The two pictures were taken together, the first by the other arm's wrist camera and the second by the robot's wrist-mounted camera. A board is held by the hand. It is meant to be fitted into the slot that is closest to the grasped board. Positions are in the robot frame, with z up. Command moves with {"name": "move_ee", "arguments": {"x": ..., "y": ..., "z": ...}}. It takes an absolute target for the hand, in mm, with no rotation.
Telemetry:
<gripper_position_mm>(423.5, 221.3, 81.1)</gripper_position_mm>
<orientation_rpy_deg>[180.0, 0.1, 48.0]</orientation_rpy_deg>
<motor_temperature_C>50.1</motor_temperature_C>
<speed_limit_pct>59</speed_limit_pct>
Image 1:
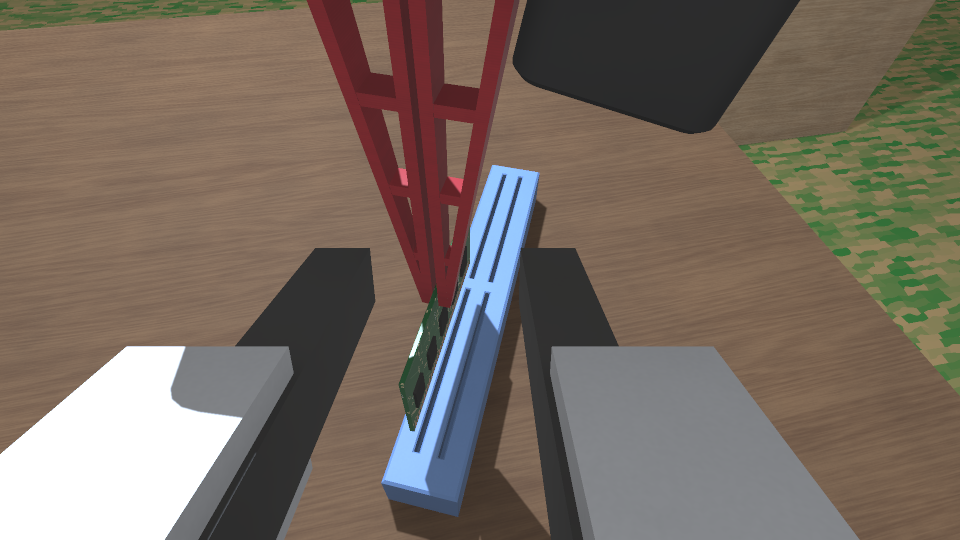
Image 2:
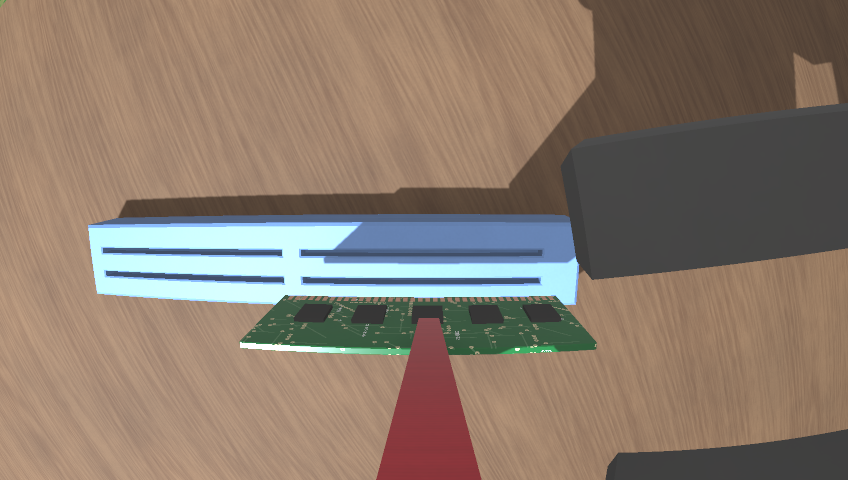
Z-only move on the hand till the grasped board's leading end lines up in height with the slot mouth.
{"name": "move_ee", "arguments": {"x": 423.5, "y": 221.3, "z": 62.9}}
